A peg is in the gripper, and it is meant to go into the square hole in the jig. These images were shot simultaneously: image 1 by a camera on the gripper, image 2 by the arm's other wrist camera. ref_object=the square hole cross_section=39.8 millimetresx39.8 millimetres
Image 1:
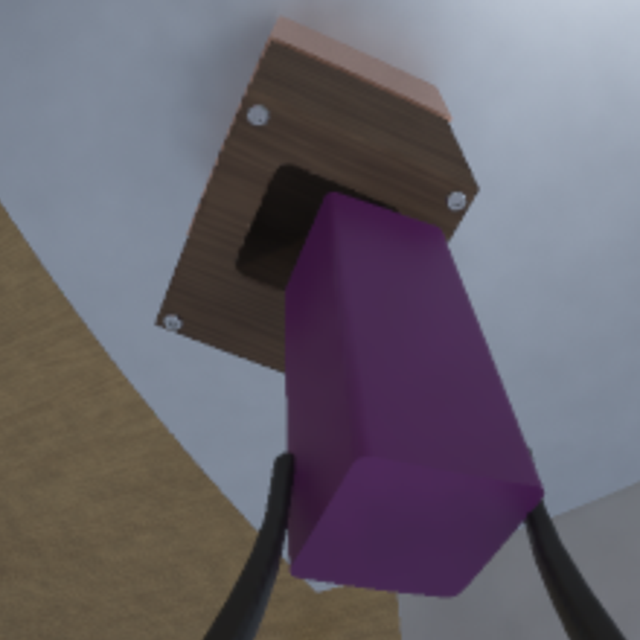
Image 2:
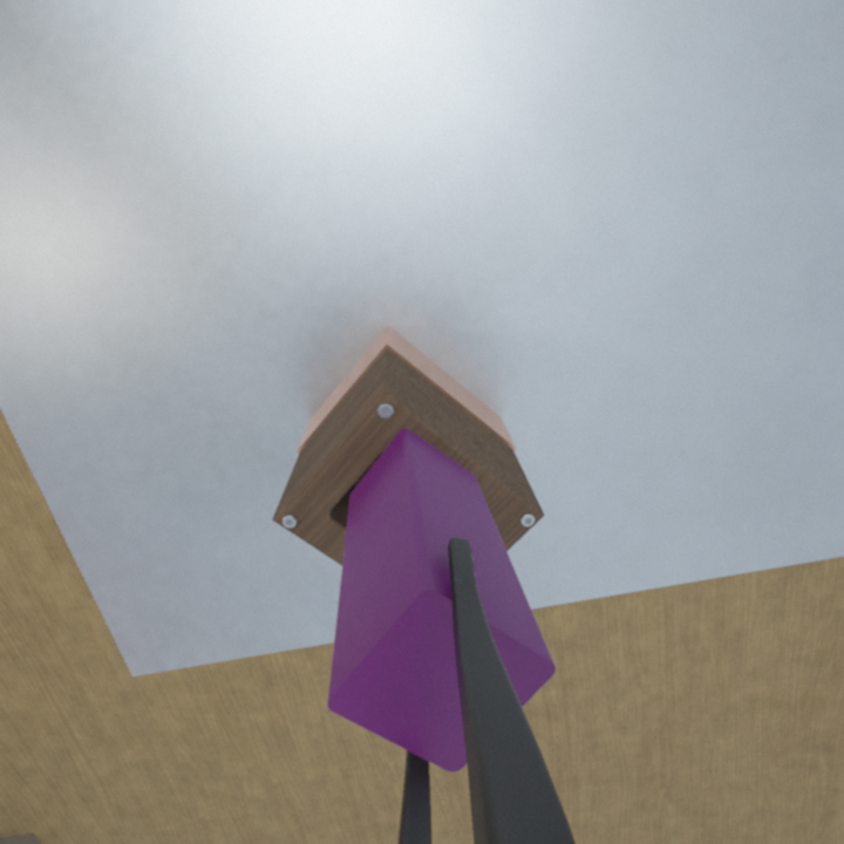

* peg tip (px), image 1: [363, 262]
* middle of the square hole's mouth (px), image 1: [316, 243]
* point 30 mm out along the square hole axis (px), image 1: [312, 297]
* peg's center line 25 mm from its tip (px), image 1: [372, 310]
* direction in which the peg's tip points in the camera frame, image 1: [-0.11, -0.44, 0.89]
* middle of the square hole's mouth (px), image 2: [394, 509]
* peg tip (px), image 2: [413, 488]
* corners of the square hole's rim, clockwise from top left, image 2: [387, 447], [463, 503], [401, 566], [326, 515]
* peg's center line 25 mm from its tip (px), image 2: [417, 519]
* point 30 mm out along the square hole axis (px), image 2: [394, 553]
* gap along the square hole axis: 5 mm
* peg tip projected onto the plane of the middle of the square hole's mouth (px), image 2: [412, 482]
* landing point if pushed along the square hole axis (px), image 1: [362, 254]

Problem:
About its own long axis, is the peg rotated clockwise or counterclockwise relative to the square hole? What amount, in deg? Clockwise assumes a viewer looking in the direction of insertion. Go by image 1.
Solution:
3° counterclockwise

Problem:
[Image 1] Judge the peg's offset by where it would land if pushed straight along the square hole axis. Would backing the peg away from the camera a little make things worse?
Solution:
Yes

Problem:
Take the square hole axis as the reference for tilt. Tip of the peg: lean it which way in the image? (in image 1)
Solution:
Right

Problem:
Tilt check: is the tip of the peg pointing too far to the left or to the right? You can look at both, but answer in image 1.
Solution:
left

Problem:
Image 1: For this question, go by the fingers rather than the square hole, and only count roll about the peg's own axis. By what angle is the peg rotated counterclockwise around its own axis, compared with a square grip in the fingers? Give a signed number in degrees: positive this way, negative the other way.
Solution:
-26

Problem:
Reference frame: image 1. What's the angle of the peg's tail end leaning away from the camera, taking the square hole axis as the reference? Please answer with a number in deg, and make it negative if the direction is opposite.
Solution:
1

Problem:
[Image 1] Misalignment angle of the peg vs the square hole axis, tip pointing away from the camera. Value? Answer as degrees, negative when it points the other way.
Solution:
-1

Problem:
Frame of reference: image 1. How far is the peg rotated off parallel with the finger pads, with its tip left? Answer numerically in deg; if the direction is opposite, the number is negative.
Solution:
6

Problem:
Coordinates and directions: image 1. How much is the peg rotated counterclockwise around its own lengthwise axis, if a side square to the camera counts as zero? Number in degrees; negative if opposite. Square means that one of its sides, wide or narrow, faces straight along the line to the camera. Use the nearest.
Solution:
-32
